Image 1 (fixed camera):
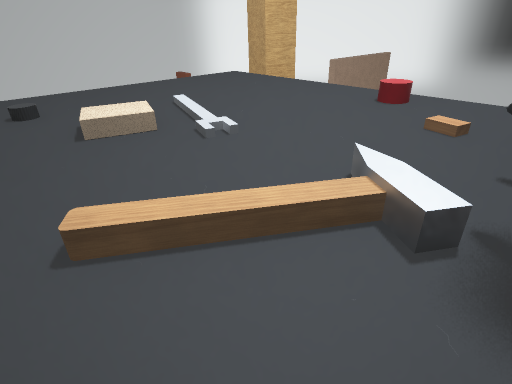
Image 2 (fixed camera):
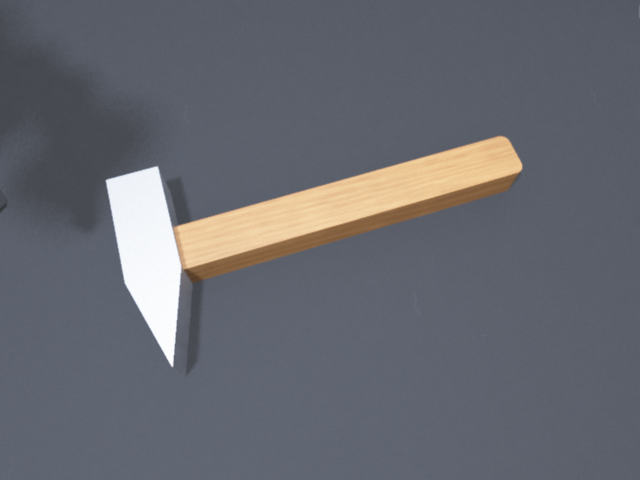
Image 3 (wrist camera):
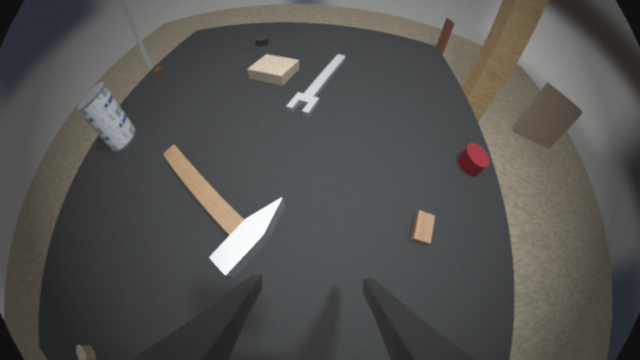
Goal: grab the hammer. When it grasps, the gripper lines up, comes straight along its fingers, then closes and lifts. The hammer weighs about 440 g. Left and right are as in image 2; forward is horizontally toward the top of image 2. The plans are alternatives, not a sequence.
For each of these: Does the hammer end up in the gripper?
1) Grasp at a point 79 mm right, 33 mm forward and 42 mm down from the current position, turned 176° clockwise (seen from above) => No.
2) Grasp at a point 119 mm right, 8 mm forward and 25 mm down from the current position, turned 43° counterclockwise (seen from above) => No.
